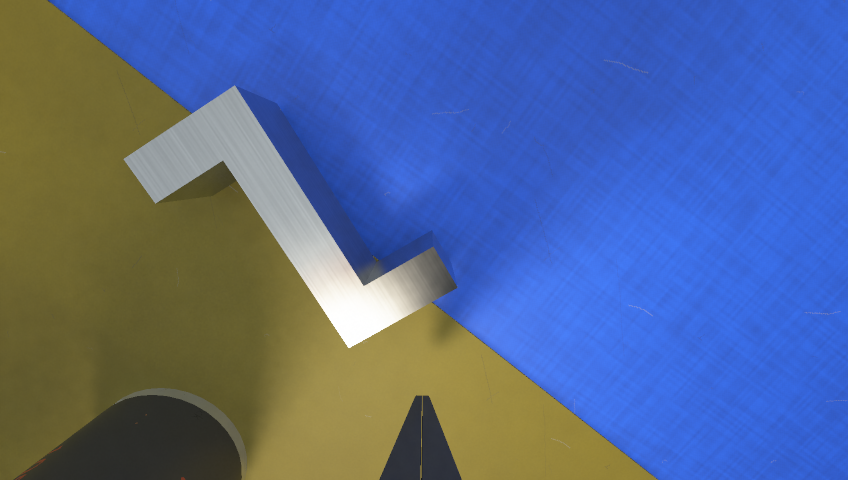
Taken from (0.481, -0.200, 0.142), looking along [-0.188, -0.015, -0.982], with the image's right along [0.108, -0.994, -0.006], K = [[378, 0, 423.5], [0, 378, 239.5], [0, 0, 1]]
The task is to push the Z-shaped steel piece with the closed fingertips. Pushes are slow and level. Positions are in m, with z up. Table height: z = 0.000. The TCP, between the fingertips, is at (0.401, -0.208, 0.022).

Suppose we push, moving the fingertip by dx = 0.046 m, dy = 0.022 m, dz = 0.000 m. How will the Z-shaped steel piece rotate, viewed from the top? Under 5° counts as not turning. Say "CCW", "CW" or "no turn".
CCW

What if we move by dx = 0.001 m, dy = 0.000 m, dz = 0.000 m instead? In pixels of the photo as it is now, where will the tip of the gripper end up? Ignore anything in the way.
(422, 396)
